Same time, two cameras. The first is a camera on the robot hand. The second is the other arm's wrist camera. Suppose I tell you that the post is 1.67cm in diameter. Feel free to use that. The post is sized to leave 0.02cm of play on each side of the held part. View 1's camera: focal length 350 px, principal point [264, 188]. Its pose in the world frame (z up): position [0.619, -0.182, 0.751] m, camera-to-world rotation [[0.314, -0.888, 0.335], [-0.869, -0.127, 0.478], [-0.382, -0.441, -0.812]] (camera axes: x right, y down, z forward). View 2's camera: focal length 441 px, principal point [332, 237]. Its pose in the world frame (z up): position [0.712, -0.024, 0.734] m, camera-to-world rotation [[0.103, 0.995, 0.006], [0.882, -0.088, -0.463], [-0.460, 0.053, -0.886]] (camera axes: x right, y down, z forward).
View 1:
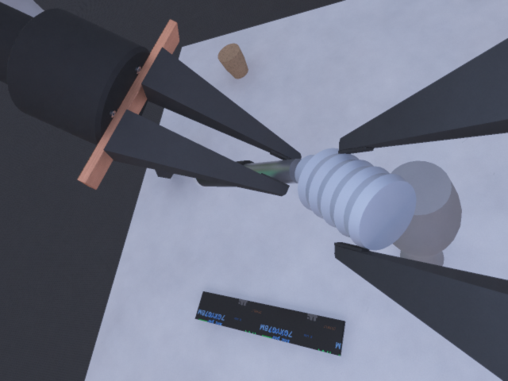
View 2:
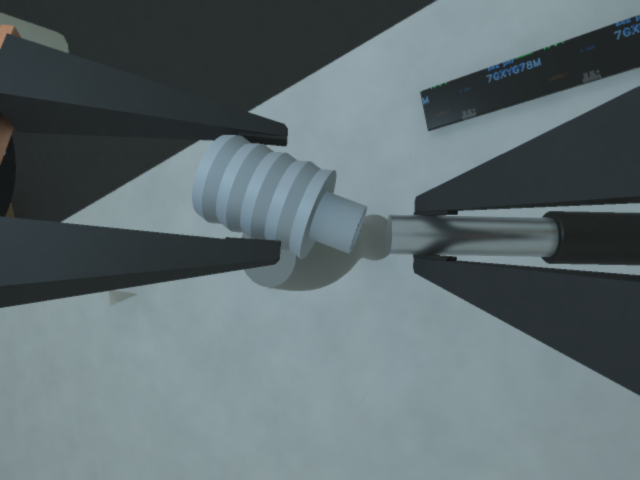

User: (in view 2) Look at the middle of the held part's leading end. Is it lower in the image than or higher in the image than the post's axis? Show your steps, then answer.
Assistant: Leading end at [358, 230], post at [389, 234]
Gap along the axis ≈ 13.1 mm
Pushed straight on, it lands at [390, 230]
Its miss has a component of 3.5 px toward the top of the picture
Scale that way ≈ 2.39 px/mm
Offset = 3.5 / 2.39 = 1.5 mm
=> Higher
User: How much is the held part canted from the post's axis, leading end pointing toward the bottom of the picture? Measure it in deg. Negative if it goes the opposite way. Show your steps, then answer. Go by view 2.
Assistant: Leading end at [358, 230]
50 mm back along its center line: [249, 188]
If it were straight, that would be at [238, 227]
The difference has a component of 40.1 px toward the top of the picture
At about 2.37 px/mm, that's 40.1 / 2.37 = 16.9 mm
Its tail end leans asin(16.9 / 50) = 20° that way, so its leading end points toward the bottom of the picture
=> 20
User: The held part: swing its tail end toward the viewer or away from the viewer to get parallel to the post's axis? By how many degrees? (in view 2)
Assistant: Toward, 8°
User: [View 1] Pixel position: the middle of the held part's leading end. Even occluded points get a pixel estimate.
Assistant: [308, 170]
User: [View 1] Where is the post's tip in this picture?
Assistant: [299, 171]
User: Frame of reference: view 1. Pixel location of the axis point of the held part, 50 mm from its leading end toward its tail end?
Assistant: [364, 202]
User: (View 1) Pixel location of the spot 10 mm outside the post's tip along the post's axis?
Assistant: [308, 170]
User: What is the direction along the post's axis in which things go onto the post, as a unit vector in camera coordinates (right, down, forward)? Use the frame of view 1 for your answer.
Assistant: [-0.54, -0.01, 0.84]
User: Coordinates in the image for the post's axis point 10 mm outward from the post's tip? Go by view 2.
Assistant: [365, 233]
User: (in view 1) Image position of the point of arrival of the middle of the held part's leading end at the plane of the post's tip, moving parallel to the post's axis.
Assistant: [295, 171]
